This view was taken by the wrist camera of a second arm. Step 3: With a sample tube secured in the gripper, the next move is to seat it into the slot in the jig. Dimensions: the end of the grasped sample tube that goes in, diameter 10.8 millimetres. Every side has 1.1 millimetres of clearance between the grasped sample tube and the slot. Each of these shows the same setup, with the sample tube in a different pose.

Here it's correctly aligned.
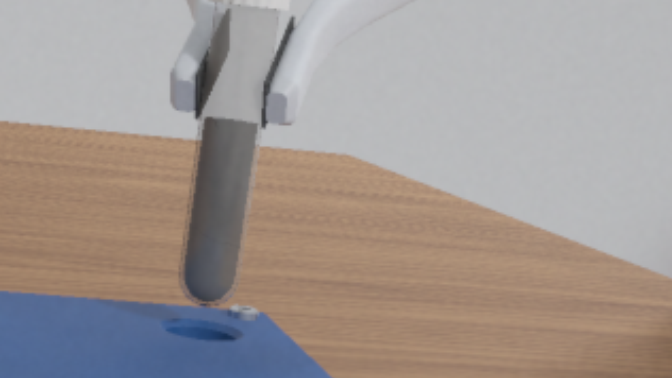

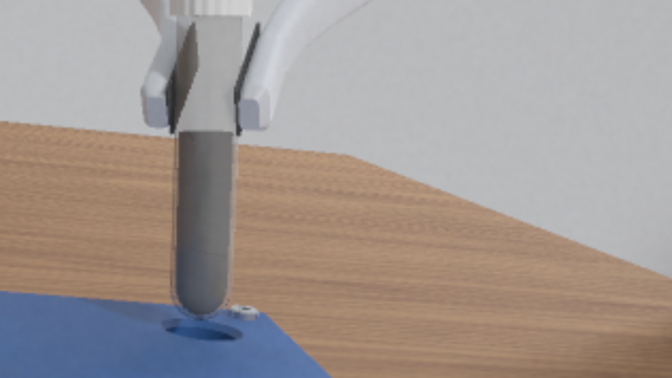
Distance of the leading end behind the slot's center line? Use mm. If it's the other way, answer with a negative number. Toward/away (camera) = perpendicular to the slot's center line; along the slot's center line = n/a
-3

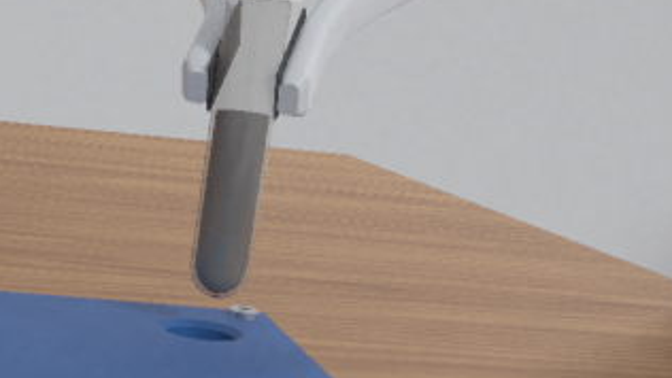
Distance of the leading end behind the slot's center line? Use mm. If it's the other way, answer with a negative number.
+1
